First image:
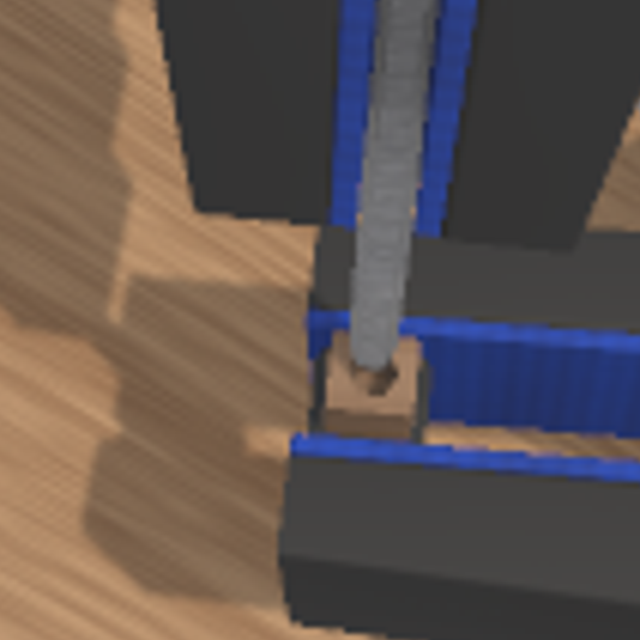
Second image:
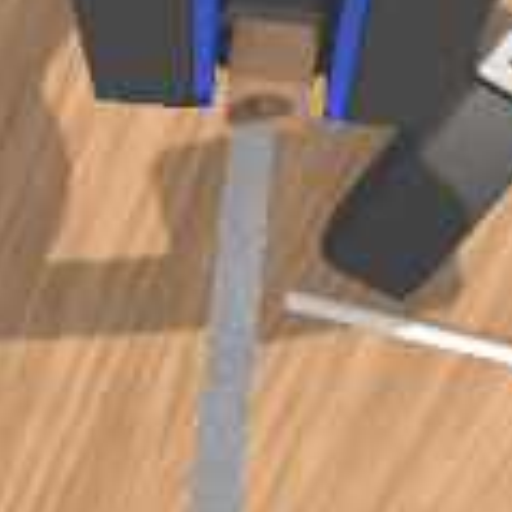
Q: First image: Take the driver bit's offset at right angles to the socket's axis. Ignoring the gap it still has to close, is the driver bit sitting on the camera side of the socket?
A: No
